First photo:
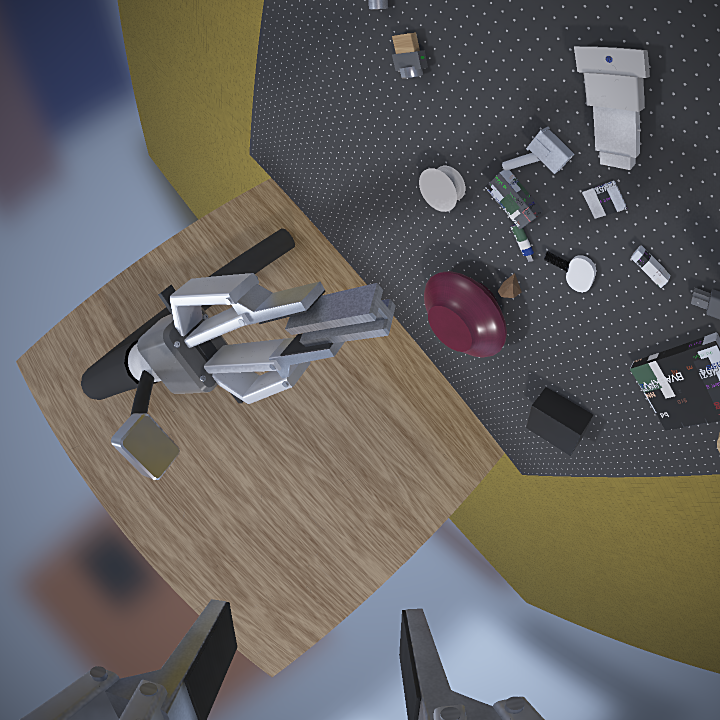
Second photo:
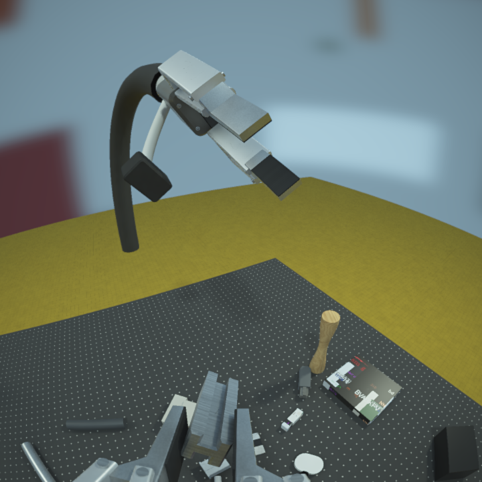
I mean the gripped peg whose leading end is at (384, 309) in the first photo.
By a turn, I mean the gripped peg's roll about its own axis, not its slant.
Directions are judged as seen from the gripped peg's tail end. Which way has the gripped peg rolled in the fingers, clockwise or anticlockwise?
clockwise
